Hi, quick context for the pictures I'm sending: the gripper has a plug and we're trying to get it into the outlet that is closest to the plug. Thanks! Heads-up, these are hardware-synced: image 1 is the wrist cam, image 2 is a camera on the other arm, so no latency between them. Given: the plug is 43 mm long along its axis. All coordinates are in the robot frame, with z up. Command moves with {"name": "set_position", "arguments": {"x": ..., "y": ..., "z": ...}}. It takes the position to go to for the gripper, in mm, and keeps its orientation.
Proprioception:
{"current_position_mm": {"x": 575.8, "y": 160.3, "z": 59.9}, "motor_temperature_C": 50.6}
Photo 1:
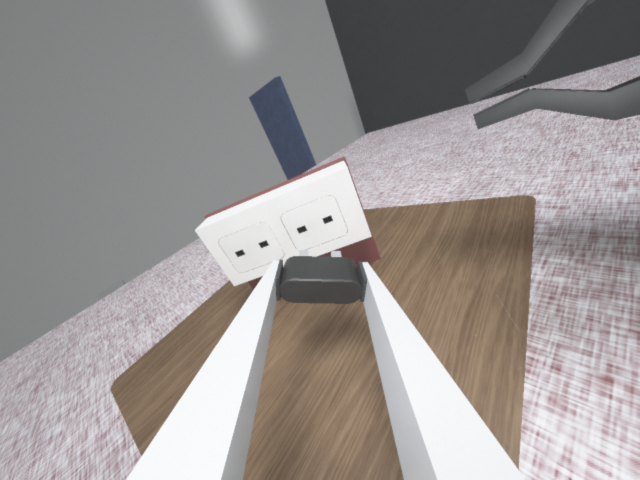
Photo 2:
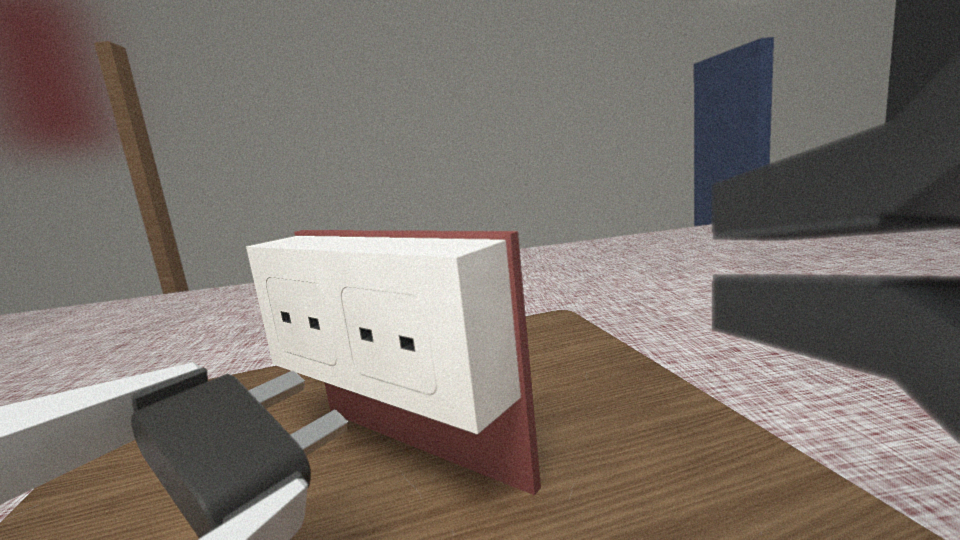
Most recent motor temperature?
50.6 C
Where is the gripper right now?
{"x": 575.8, "y": 160.3, "z": 59.9}
